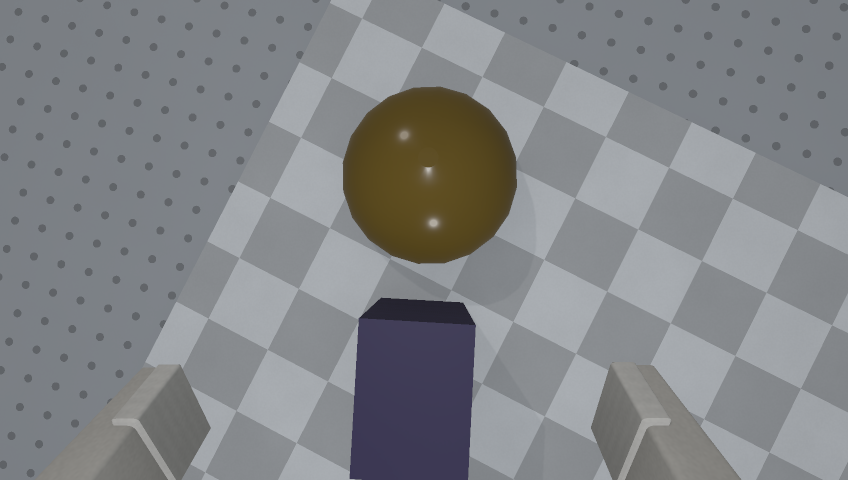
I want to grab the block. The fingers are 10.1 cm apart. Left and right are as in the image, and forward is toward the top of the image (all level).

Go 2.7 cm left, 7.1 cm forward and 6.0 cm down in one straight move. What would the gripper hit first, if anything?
The dome
